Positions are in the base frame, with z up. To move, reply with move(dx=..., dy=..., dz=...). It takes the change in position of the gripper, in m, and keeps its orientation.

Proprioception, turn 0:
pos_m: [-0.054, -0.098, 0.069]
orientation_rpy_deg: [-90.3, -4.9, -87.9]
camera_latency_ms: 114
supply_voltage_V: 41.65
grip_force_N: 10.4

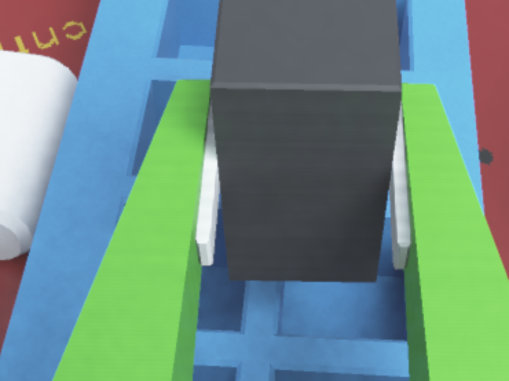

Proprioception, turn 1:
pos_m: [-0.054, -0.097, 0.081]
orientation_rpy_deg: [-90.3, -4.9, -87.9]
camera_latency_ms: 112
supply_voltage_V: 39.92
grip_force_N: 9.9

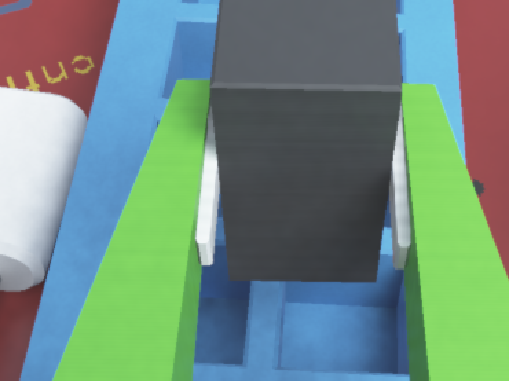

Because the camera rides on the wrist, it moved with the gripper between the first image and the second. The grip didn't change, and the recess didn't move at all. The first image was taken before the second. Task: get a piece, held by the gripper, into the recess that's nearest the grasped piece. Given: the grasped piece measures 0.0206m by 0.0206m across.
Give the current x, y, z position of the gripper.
[-0.054, -0.097, 0.081]
